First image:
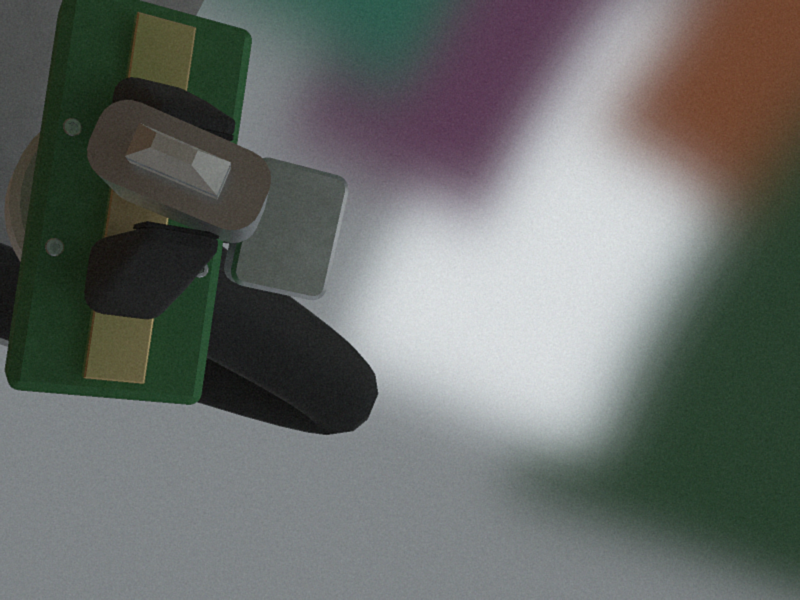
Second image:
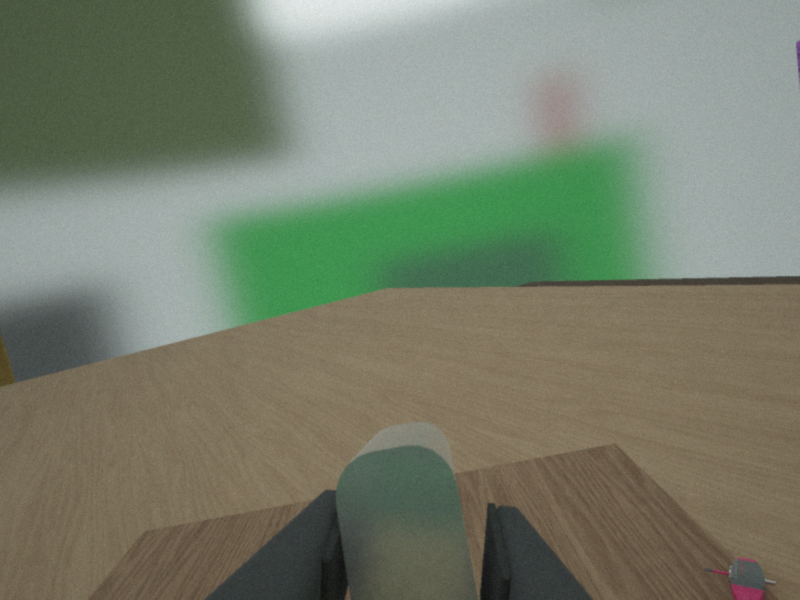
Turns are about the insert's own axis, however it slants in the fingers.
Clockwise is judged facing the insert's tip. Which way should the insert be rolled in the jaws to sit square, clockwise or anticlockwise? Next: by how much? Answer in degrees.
Anticlockwise, 14 deg

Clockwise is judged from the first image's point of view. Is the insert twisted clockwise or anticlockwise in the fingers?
Clockwise
